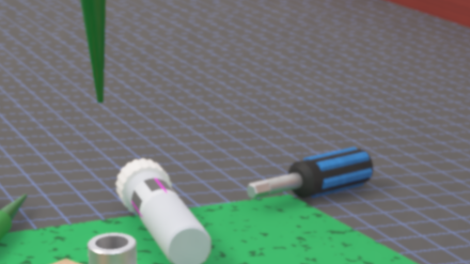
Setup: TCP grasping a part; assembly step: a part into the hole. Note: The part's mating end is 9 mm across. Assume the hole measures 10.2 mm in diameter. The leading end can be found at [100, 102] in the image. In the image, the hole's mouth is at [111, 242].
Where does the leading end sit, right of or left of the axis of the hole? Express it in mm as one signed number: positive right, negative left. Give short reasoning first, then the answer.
Leading end at [100, 102], hole at [111, 242]
Gap along the axis ≈ 44.5 mm
Pushed straight in, it lands at [107, 241]
Its miss has a component of 4.7 px left
Scale that way ≈ 3.3 px/mm
Offset = 4.7 / 3.3 = 1.4 mm
=> -1.4

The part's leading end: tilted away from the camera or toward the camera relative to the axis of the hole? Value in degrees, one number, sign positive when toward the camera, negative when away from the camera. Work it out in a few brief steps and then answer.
Leading end at [100, 102]
20 mm back along its center line: [95, 36]
If it were straight, that would be at [97, 35]
The difference has a component of 0.8 px toward the camera
At about 0.89 px/mm, that's 0.8 / 0.89 = 0.9 mm
Its back end leans asin(0.9 / 20) = 3° that way, so its leading end points away from the camera
=> -3

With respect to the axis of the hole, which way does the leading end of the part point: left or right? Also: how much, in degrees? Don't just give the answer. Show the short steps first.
Leading end at [100, 102]
20 mm back along its center line: [95, 36]
If it were straight, that would be at [97, 35]
The difference has a component of 1.6 px left
At about 3.5 px/mm, that's 1.6 / 3.5 = 0.5 mm
Its back end leans asin(0.5 / 20) = 1° that way, so its leading end points right
=> Right, 1°

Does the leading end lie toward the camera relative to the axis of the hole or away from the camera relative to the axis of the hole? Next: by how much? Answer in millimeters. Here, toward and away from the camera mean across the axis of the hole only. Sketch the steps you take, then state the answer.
Leading end at [100, 102], hole at [111, 242]
Gap along the axis ≈ 44.5 mm
Pushed straight in, it lands at [107, 241]
Its miss has a component of 1.3 px away from the camera
Scale that way ≈ 1.36 px/mm
Offset = 1.3 / 1.36 = 1.0 mm
=> Away, 1.0 mm
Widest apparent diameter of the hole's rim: 34 px
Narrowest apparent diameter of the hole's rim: 14 px
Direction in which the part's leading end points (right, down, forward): [0.04, 0.93, 0.37]
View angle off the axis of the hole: 66°
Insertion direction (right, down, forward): [0.02, 0.95, 0.32]
